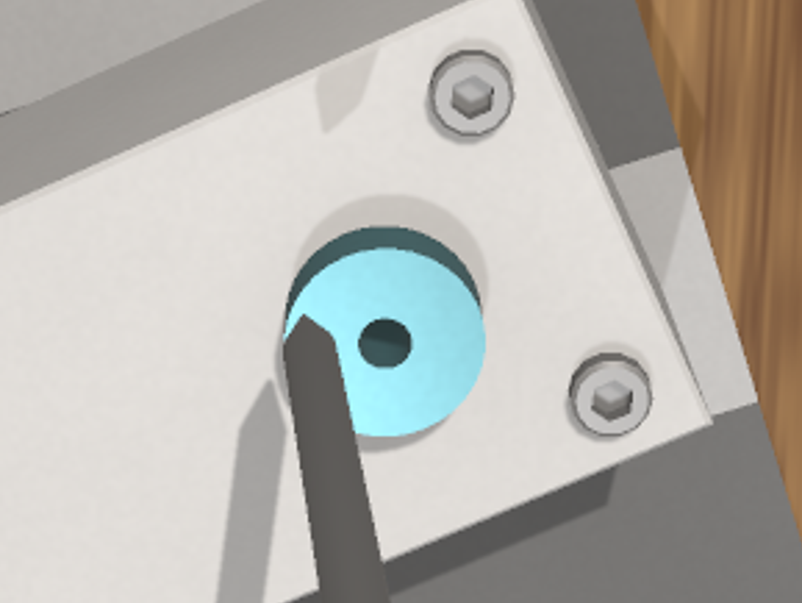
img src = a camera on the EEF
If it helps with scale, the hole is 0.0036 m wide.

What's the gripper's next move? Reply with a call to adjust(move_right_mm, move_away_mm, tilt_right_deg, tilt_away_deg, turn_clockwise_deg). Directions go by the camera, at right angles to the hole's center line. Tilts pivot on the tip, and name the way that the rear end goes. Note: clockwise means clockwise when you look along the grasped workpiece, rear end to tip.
adjust(5.1, 5.9, -5, 0, 0)
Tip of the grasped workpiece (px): [303, 318]
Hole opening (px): [385, 343]
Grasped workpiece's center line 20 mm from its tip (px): [331, 469]
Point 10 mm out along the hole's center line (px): [389, 410]
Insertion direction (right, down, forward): [-0.02, -0.23, 0.97]
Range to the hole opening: 15.2 cm
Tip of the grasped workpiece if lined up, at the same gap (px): [389, 404]
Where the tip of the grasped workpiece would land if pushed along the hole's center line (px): [304, 261]
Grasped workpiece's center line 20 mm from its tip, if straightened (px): [301, 470]
